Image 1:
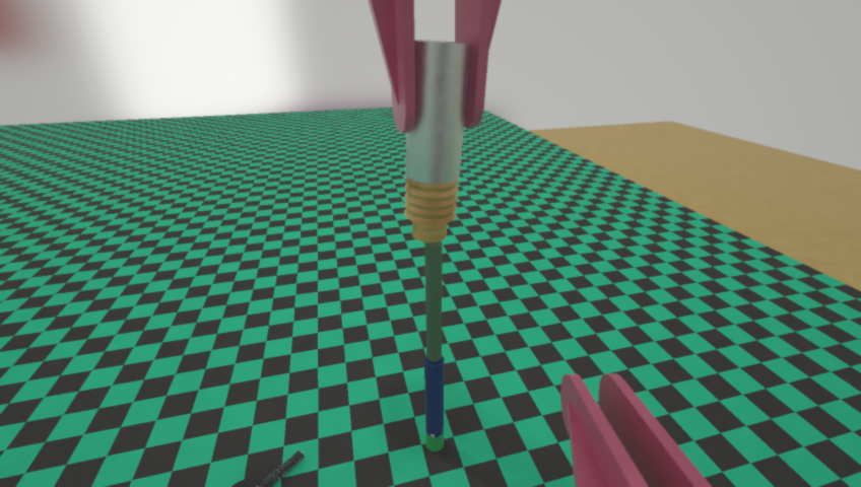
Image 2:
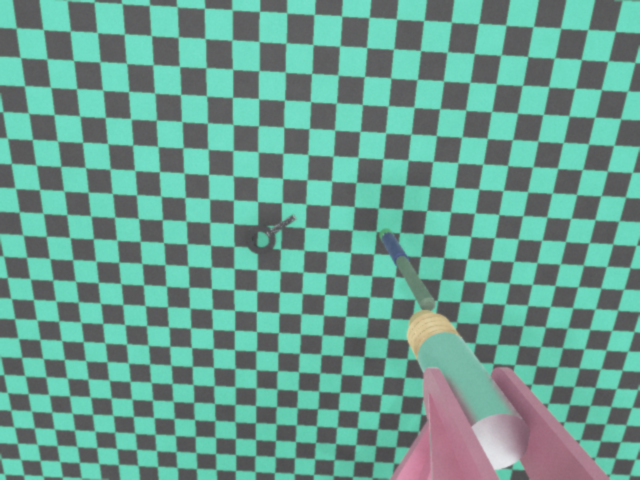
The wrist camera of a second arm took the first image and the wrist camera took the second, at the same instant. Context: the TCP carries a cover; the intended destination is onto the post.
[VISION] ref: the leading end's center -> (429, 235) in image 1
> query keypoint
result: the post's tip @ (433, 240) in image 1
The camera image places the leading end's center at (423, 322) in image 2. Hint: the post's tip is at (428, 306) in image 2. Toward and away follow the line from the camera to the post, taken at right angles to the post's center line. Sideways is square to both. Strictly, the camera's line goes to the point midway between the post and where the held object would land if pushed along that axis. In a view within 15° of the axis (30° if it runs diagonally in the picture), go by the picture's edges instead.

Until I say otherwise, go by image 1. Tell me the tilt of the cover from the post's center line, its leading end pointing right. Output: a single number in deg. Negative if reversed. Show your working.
Leading end at (429, 235)
50 mm back along its center line: (437, 81)
If it were straight, that would be at (427, 81)
The difference has a component of 10.6 px right
At about 3.46 px/mm, that's 10.6 / 3.46 = 3.1 mm
Its rear end leans asin(3.1 / 50) = 4° that way, so its leading end points left
Final answer: -4
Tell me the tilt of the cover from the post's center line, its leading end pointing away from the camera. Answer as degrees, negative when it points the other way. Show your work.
If it were straight, the cover would be seen about 63° from end-on
It's seen about 63° from end-on
Its rear end leans 63 - 63 = 0°
Final answer: 0
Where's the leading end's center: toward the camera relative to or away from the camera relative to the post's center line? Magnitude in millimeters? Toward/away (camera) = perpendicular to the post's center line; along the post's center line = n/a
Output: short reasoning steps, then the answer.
Image 1: leading end at (429, 235), post at (433, 240)
Image 2: leading end at (423, 322), post at (428, 306)
Let g be the gap along the axis, d the offset away from image 1's camera, and s the offset to the right in image 1
s ≈ -1.5 mm
In image 1 it looks 1.8 mm out along the axis: 0.88 g + 0.47 d = 1.8
In image 2 it looks 4.7 mm out along the axis: 0.49 g - 0.57 d + 0.66 s = 4.7
Solving: g = 5.1 mm, d = -5.6 mm
Final answer: Toward, 5.6 mm
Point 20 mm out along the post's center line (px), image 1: (433, 188)
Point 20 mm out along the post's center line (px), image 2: (443, 330)
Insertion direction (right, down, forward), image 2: [0.01, -0.27, 0.96]
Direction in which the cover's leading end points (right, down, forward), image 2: [-0.05, -0.29, 0.96]
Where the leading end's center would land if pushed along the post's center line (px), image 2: (420, 317)
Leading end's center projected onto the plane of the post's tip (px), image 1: (429, 247)
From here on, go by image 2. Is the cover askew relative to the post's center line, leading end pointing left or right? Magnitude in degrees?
Left, 2°
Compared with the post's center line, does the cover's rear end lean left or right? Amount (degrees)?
Right, 2°
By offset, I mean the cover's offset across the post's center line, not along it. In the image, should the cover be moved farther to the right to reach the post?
Yes
